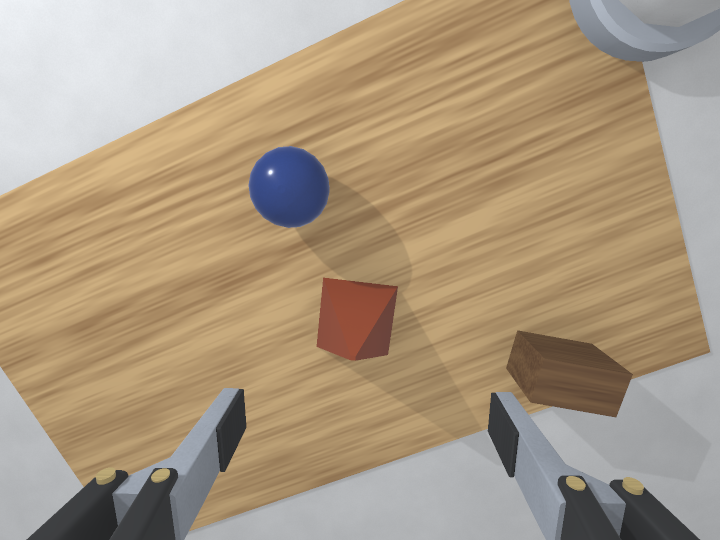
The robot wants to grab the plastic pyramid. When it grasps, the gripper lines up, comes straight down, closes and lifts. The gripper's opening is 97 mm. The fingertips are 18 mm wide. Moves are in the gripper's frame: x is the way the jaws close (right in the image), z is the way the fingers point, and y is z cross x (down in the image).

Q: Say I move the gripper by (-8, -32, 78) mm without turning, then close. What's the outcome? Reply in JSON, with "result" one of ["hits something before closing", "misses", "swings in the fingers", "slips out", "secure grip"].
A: {"result": "misses"}

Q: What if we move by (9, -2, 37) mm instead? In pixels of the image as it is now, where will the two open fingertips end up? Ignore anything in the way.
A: (287, 360) and (486, 363)

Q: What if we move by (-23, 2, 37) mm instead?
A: (223, 368) and (419, 371)
